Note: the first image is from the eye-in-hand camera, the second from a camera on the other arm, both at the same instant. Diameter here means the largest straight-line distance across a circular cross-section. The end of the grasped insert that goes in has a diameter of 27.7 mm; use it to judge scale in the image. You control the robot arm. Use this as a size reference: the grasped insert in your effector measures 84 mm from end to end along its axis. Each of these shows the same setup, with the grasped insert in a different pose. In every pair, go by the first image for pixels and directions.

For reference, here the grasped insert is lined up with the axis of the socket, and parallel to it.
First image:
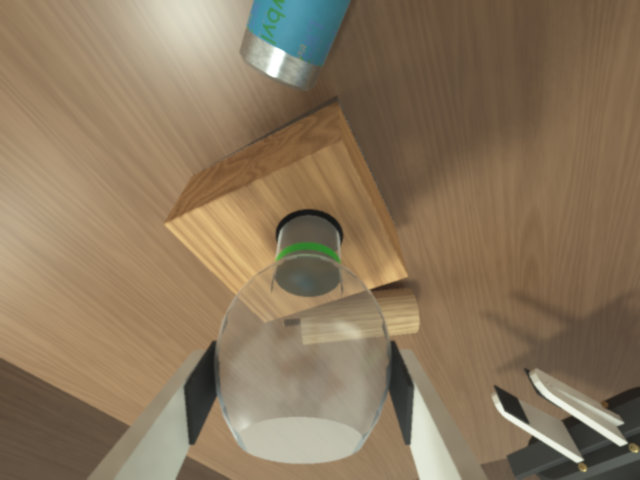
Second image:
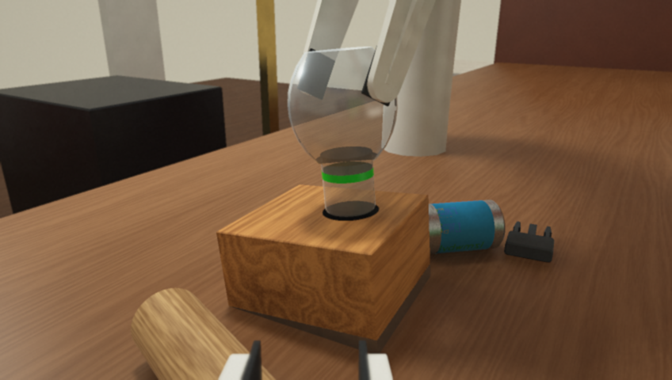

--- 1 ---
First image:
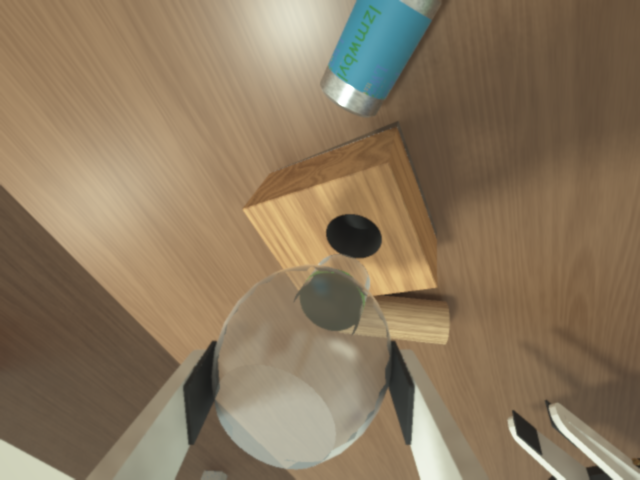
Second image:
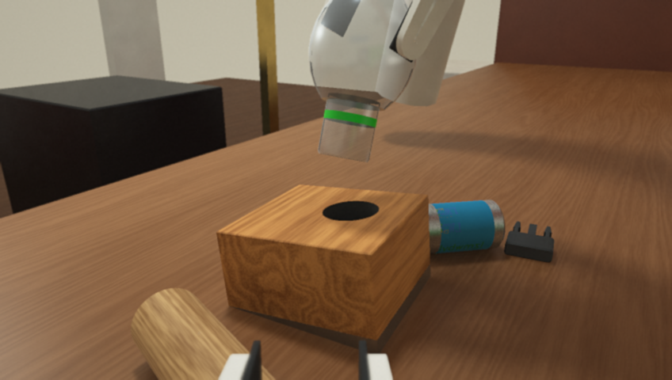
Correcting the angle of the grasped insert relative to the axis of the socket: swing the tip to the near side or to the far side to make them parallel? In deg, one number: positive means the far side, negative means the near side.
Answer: -20
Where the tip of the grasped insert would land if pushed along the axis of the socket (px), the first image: [353, 240]

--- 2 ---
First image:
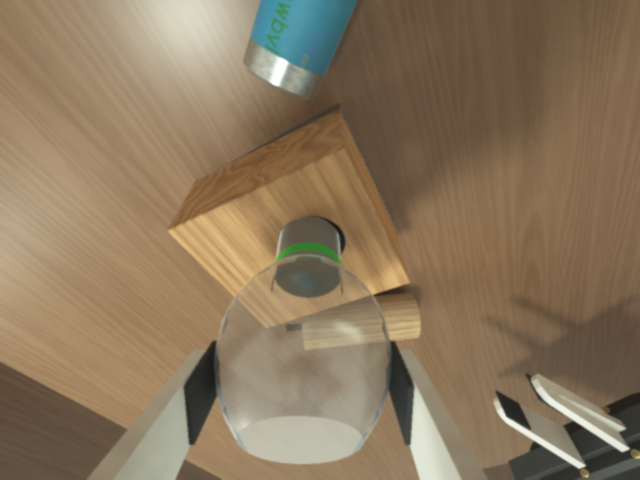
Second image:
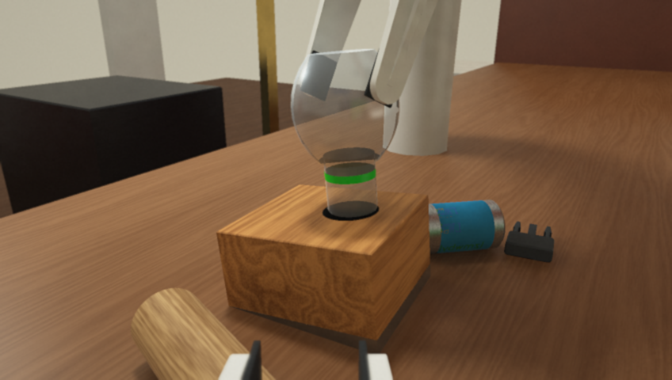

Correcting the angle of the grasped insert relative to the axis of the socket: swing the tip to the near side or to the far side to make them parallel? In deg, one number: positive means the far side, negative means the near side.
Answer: 0
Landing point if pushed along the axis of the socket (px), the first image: [309, 239]

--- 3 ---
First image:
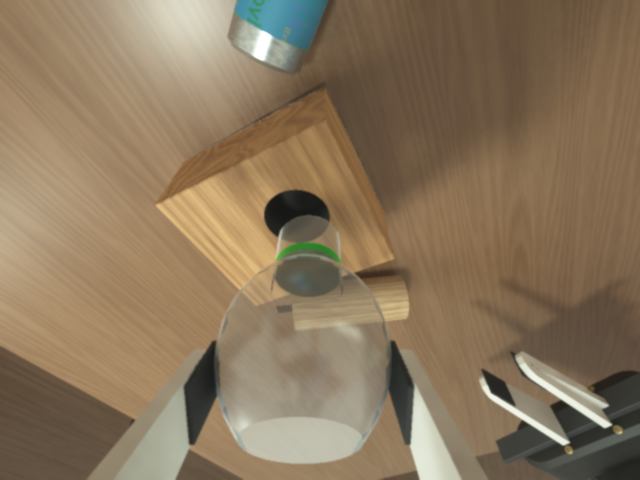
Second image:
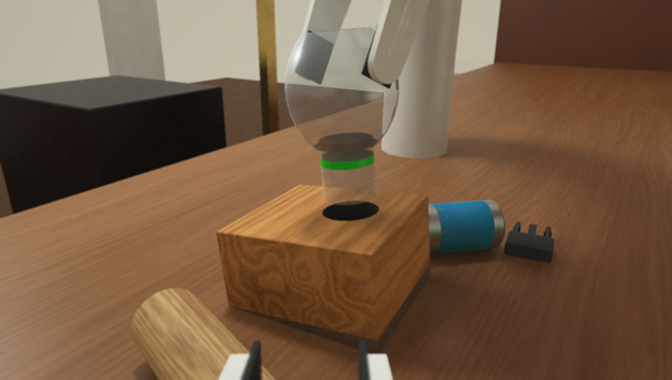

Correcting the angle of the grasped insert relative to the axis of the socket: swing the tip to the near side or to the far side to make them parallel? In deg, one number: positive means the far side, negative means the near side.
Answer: 0
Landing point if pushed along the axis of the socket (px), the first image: [309, 224]

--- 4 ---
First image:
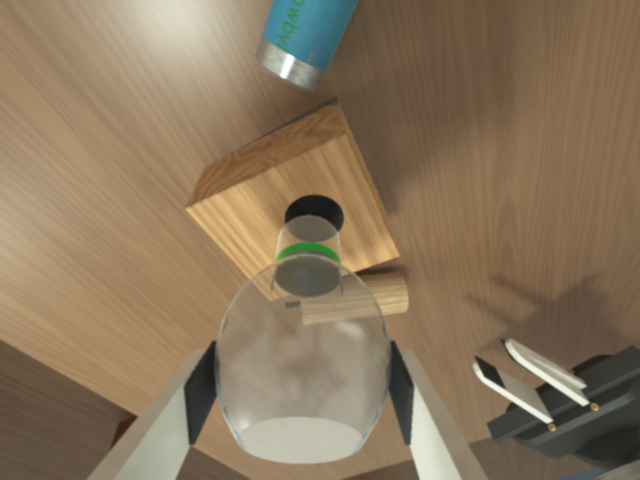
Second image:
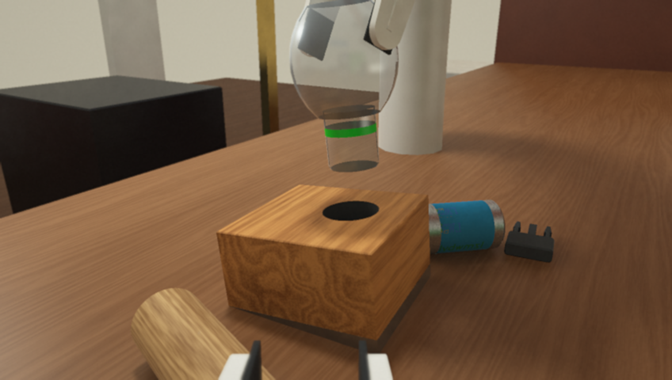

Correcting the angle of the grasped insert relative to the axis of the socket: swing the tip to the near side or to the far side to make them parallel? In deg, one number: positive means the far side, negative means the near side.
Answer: 0
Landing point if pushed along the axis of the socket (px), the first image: [308, 209]
